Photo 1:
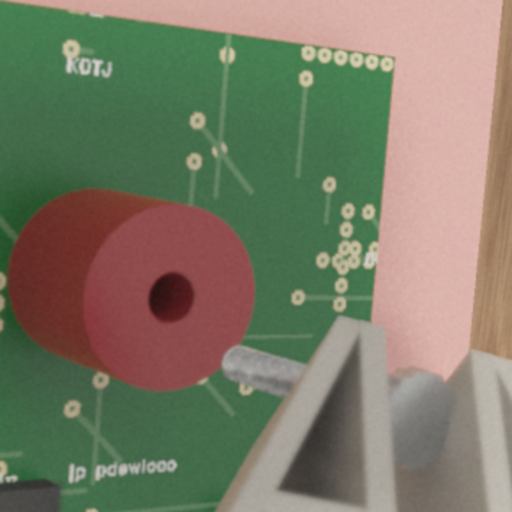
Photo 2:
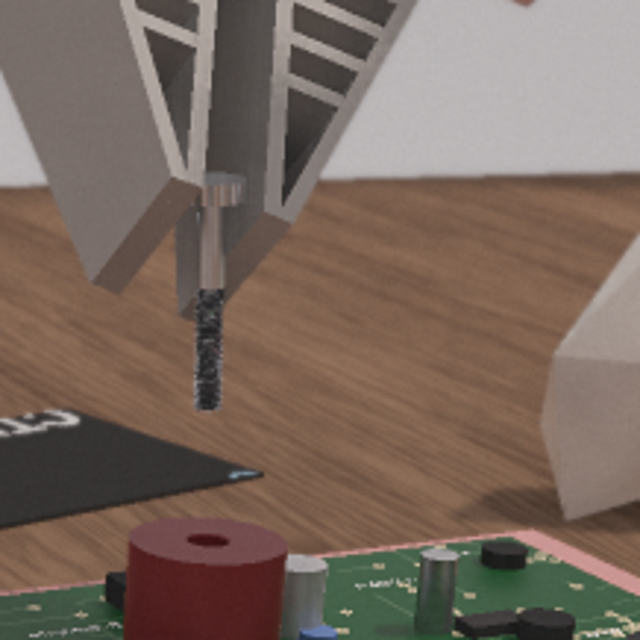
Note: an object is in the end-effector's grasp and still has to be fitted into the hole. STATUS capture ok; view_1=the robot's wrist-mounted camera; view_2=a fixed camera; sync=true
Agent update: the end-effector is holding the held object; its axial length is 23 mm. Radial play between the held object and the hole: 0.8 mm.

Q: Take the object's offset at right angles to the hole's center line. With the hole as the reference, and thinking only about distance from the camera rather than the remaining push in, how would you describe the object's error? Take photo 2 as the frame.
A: Further from the camera than the target

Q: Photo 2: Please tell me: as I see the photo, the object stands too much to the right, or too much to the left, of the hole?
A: Too much to the left

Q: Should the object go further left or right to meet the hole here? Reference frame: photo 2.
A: right

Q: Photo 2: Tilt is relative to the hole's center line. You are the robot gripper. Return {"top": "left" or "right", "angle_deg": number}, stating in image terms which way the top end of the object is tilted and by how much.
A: {"top": "left", "angle_deg": 3}

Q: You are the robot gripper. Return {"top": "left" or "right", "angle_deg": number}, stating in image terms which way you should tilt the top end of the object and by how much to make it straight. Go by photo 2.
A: {"top": "right", "angle_deg": 3}

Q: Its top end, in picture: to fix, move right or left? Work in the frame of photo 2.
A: right
